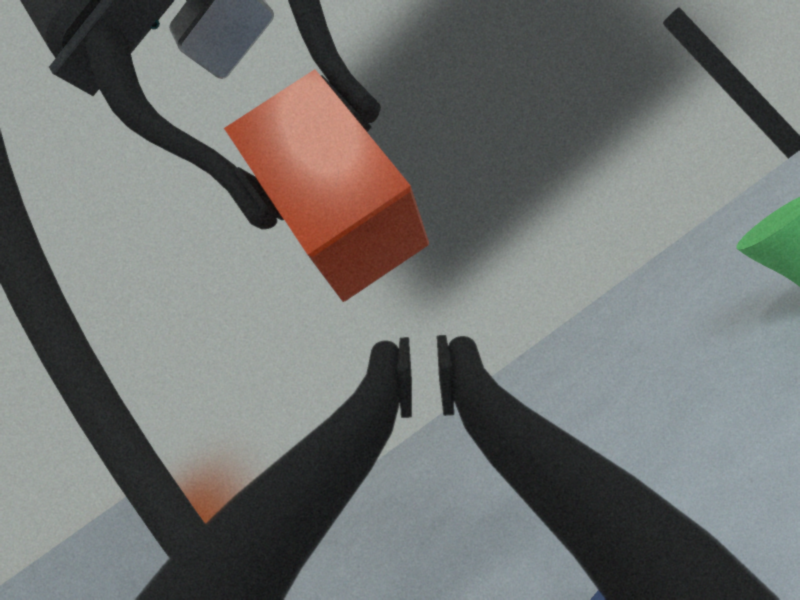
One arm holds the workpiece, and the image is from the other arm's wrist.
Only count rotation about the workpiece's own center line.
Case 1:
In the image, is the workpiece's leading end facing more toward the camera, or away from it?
Toward
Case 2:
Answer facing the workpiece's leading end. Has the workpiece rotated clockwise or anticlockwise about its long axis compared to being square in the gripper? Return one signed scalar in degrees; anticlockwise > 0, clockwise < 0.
-17
